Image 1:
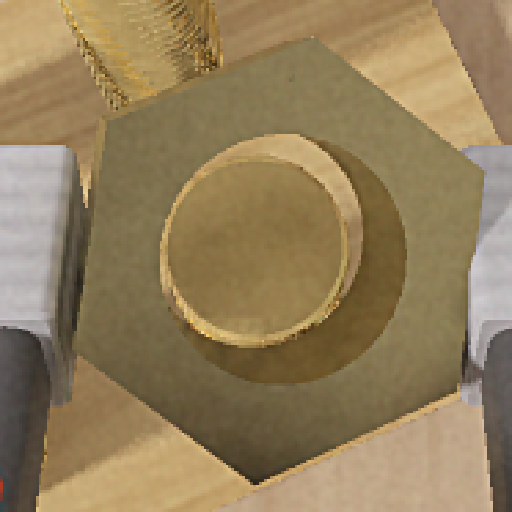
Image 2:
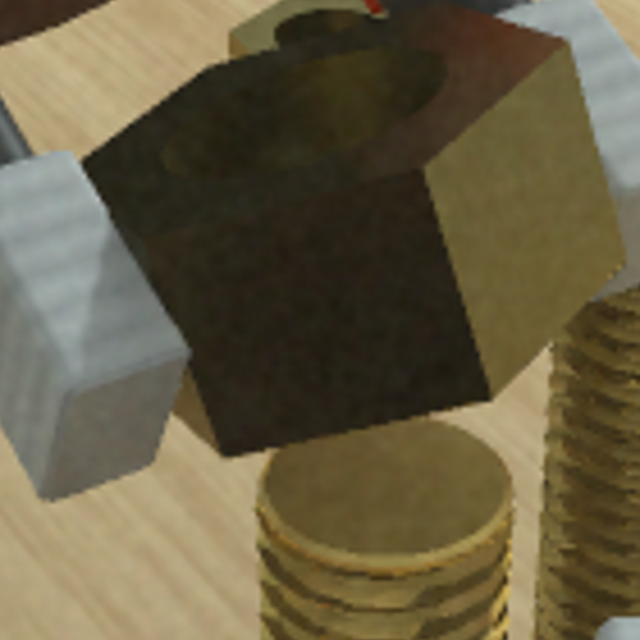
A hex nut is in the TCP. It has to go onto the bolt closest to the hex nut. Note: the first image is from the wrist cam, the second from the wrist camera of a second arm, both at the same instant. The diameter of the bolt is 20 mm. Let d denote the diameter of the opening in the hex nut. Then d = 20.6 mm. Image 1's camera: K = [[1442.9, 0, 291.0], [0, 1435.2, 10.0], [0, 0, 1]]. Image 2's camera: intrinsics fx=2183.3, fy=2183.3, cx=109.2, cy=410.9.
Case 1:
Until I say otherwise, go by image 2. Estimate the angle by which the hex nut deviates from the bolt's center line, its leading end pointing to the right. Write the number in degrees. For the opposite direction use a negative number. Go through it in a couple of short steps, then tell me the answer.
Leading end at [372, 324]
10 mm back along its center line: [332, 201]
If it were straight, that would be at [373, 204]
The difference has a component of 40.7 px to the left
At about 14.37 px/mm, that's 40.7 / 14.37 = 2.8 mm
Its tail end leans asin(2.8 / 10) = 16° that way, so its leading end points to the right
=> 16

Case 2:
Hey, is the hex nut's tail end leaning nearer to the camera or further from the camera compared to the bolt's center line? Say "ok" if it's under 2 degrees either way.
Further

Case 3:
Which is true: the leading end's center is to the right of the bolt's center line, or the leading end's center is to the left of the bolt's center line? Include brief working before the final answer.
Leading end at [372, 324], bolt at [384, 480]
Gap along the axis ≈ 13.6 mm
Pushed straight on, it lands at [372, 475]
Its miss has a component of 12.6 px to the left
Scale that way ≈ 13.31 px/mm
Offset = 12.6 / 13.31 = 0.9 mm
=> Left
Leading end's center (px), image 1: [255, 236]
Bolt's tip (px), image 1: [254, 246]
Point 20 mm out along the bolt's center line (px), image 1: [249, 213]
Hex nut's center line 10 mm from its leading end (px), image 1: [272, 248]
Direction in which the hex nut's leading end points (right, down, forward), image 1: [-0.17, 0.04, 0.99]
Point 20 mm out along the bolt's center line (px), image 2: [386, 253]
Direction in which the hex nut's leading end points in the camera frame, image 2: [0.33, 0.85, 0.41]
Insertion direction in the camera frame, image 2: [0.07, 0.82, 0.57]
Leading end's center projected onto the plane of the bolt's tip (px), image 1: [258, 257]

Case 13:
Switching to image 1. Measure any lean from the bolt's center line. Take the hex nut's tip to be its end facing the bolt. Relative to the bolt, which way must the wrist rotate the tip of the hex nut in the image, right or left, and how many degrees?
Right, 10 degrees
